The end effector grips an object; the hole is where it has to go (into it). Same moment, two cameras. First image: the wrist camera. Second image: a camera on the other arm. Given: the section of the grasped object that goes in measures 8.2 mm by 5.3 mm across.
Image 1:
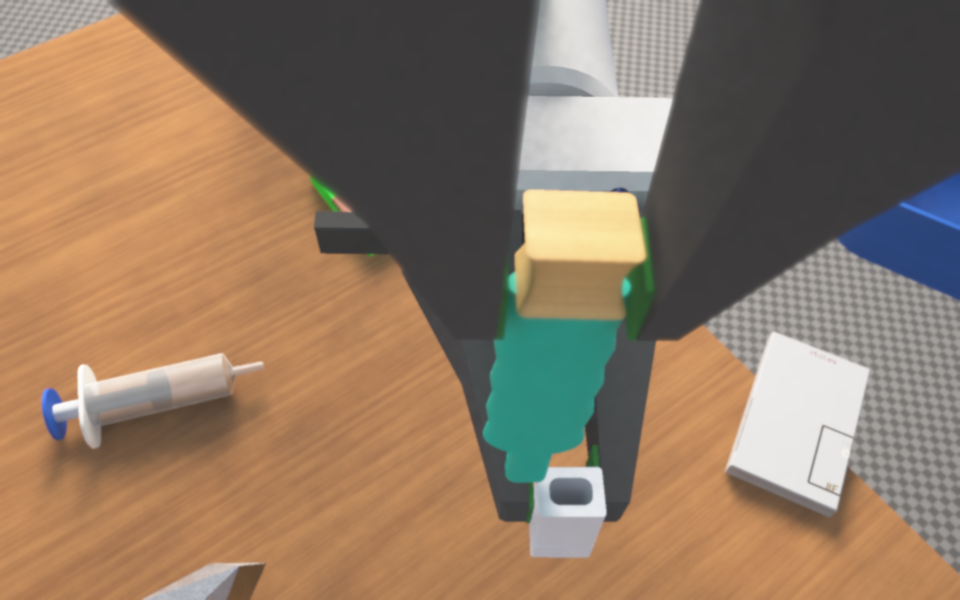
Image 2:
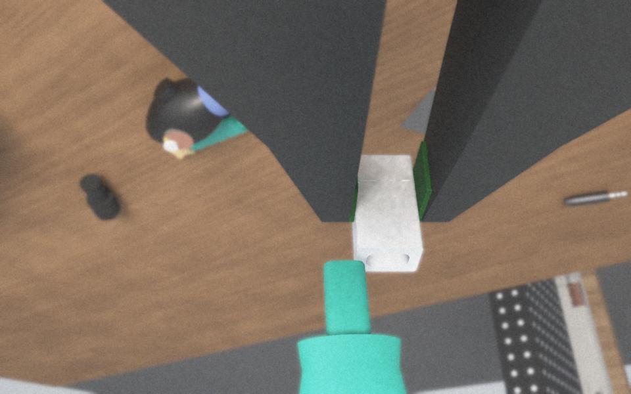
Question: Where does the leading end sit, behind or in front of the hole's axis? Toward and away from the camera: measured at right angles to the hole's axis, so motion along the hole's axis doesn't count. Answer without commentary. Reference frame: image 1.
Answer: Behind
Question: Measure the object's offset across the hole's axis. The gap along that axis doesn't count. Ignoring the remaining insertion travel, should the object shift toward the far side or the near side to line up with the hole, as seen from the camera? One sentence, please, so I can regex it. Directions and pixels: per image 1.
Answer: It should shift toward the near side.
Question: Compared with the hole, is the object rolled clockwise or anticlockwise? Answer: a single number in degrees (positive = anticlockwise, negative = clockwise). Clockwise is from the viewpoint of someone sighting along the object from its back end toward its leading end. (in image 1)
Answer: 0
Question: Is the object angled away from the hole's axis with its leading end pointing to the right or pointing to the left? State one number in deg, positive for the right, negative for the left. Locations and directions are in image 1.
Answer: -2
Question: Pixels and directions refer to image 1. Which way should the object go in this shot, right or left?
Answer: It should go right.
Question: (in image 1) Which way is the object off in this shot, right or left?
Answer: It's off to the left.
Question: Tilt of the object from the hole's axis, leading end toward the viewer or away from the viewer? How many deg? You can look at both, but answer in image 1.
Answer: Toward, 1 deg
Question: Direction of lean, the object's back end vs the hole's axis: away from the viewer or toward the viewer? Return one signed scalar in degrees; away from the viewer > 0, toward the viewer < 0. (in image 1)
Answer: +1
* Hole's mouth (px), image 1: (571, 491)
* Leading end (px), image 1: (525, 470)
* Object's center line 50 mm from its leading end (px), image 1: (558, 328)
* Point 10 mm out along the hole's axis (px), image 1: (577, 470)
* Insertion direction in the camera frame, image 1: [-0.02, 0.59, 0.80]
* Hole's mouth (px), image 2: (387, 260)
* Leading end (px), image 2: (343, 266)
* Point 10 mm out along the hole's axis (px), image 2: (391, 305)
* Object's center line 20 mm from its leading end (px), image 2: (350, 367)
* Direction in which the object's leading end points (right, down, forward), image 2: [-0.03, -0.82, 0.57]
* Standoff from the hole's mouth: 3.0 mm
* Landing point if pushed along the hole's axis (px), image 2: (343, 253)
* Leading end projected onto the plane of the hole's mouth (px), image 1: (524, 476)
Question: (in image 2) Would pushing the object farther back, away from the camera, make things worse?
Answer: No
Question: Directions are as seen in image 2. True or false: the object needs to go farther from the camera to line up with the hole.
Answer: True
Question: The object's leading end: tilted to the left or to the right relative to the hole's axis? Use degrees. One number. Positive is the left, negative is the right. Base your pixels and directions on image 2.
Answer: +2
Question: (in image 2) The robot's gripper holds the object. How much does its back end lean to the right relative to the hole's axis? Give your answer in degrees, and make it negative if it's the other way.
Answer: +2
